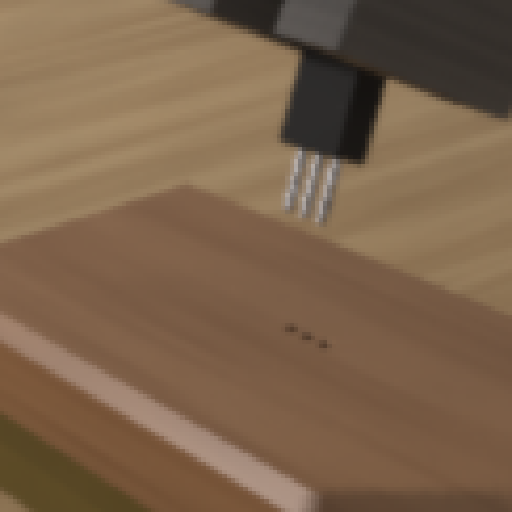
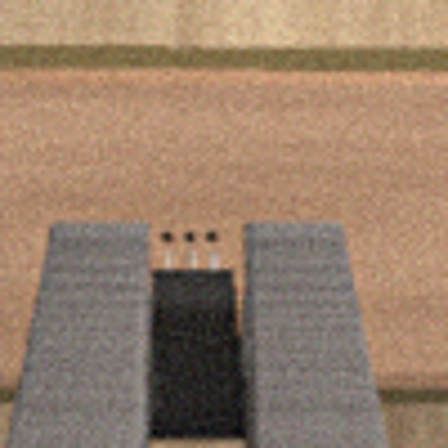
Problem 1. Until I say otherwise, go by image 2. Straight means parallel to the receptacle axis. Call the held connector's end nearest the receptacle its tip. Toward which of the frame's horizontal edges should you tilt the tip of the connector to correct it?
Toward the bottom edge
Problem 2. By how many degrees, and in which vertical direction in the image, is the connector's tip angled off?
25° up
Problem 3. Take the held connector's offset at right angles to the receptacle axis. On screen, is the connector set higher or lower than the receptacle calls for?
lower
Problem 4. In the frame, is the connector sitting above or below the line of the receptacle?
Below
